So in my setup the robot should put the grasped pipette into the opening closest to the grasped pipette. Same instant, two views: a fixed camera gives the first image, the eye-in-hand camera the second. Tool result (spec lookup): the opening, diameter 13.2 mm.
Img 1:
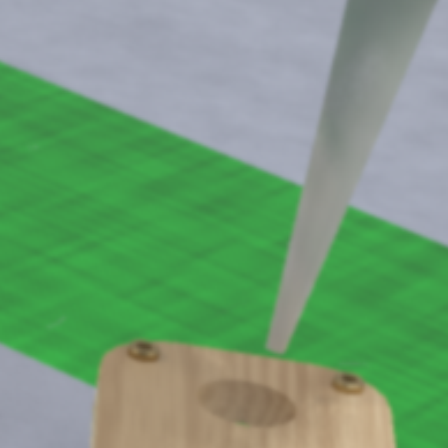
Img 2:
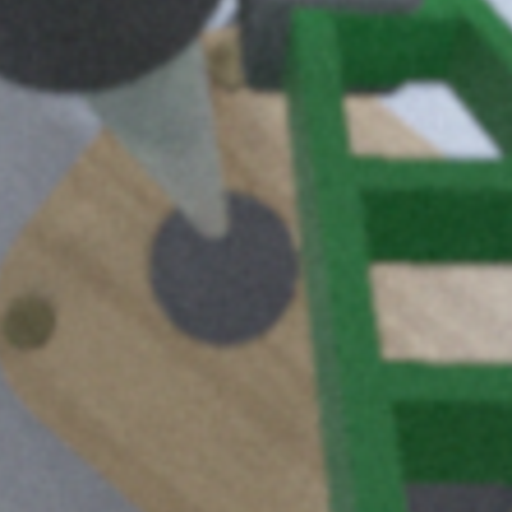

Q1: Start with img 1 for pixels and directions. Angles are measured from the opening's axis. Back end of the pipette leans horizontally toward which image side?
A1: Right
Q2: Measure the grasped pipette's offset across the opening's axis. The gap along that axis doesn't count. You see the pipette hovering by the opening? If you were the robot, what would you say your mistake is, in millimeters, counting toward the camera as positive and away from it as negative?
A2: -2.2 mm
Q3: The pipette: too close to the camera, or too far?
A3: Too far
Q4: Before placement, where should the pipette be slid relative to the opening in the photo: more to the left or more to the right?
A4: It should be slid more to the left.
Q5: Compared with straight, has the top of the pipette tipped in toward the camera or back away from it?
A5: It has tipped 13.0 degrees back away from the camera.
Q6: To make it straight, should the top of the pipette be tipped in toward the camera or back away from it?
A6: It should be tipped 13.0 degrees in toward the camera.
